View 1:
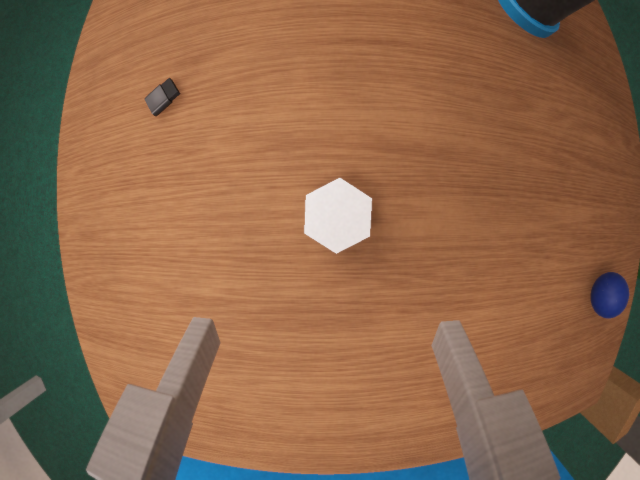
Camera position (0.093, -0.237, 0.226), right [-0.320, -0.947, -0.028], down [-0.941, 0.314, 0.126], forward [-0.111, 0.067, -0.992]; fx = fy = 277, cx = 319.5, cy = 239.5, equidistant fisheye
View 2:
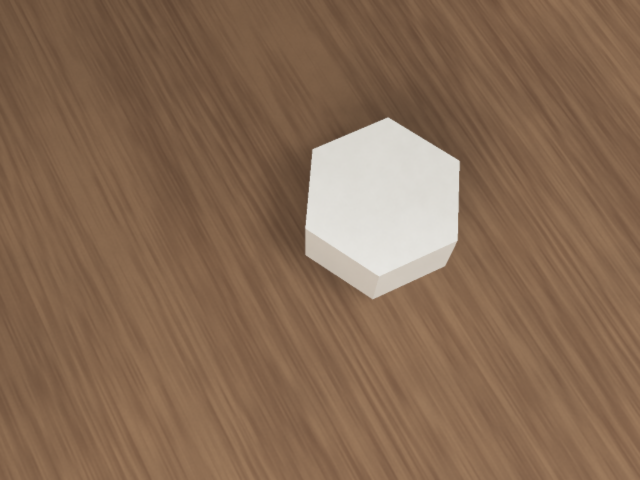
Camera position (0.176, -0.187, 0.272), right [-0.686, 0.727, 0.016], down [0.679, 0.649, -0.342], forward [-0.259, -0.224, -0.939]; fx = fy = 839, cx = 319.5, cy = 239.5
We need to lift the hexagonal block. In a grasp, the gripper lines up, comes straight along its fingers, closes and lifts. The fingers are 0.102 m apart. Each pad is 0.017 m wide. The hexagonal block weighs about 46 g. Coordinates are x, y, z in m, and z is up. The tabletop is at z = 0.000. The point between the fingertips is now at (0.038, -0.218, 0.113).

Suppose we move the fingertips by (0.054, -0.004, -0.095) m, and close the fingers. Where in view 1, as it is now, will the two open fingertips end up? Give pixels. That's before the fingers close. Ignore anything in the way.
(243, 212) and (376, 212)

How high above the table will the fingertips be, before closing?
0.018 m

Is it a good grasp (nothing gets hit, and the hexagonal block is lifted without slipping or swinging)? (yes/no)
yes

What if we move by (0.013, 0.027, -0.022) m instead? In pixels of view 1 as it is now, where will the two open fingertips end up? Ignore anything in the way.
(185, 303) and (368, 311)

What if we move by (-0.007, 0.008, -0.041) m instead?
(235, 315) and (401, 318)

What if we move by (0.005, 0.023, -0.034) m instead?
(203, 306) and (374, 312)
